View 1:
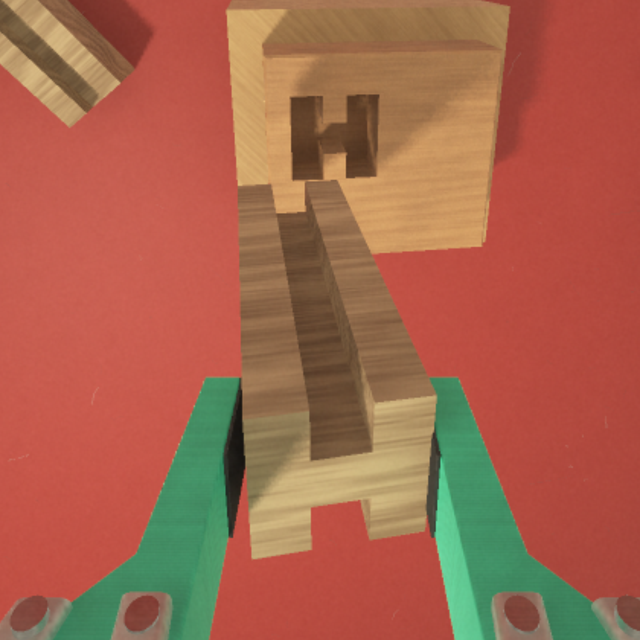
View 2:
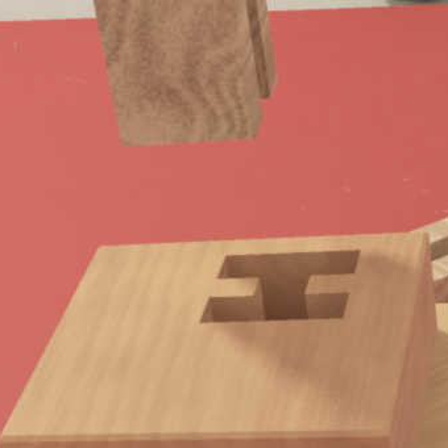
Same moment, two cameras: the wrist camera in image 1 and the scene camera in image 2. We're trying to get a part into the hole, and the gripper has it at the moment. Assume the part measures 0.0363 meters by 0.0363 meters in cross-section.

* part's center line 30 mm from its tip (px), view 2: (183, 8)
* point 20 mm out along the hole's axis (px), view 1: (341, 153)
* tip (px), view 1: (289, 227)
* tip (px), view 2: (201, 112)
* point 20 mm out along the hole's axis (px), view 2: (272, 219)
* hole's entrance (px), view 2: (281, 285)
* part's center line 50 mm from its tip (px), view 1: (305, 305)
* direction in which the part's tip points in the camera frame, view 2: [0.16, 0.83, 0.54]
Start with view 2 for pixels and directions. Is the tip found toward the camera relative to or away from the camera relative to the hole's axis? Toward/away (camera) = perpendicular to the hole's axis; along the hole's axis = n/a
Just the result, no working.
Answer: away
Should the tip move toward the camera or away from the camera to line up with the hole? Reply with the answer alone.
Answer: toward
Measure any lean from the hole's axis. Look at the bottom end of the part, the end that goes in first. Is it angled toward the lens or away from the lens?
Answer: away
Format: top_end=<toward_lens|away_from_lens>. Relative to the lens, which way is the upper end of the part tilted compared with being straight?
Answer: top_end=toward_lens
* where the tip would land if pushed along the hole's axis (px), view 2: (223, 249)
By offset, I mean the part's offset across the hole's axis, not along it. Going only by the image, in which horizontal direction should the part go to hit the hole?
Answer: Rightward
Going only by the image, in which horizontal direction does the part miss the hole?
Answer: Leftward
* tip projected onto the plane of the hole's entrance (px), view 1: (284, 184)
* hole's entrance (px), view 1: (334, 138)
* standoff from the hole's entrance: 42.0 mm
